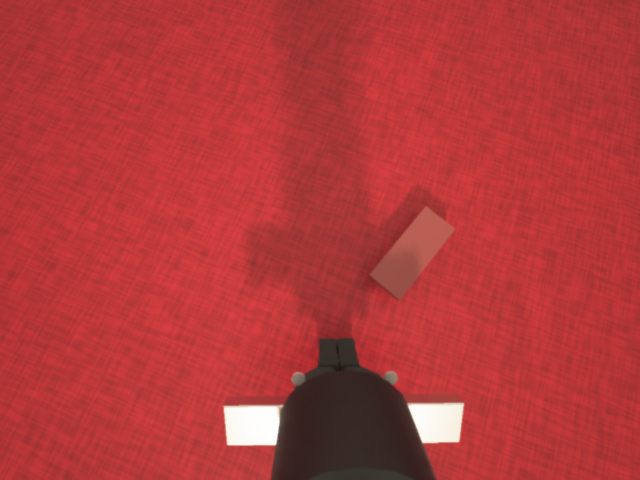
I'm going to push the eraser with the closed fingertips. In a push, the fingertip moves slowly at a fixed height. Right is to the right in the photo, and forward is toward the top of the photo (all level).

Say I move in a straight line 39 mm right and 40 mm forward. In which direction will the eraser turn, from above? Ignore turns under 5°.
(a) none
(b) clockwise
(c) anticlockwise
c

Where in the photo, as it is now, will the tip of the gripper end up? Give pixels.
[404, 277]
